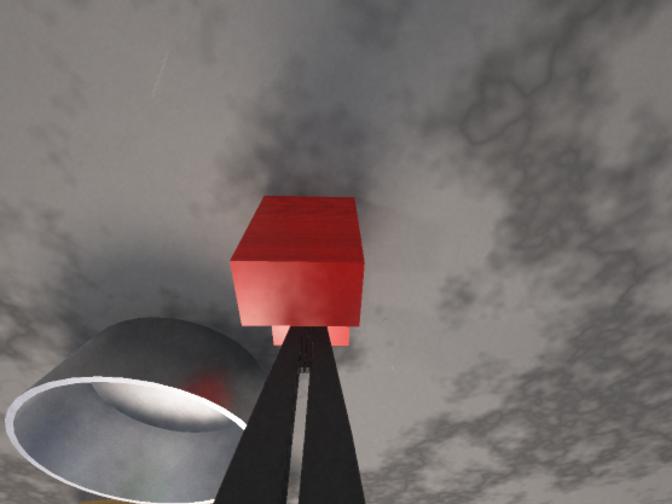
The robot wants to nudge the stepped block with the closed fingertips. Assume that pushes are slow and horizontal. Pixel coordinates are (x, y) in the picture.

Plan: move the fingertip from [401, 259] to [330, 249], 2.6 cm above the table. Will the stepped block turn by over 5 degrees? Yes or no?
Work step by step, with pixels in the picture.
In the picture, it goes mostly left.
The center of mass is at [307, 271]. Projected to the push's height, it's at [306, 280].
The push's line passes above the center of mass.
Pushing left, above the center of mass, turns it counterclockwise.
Answer: Yes
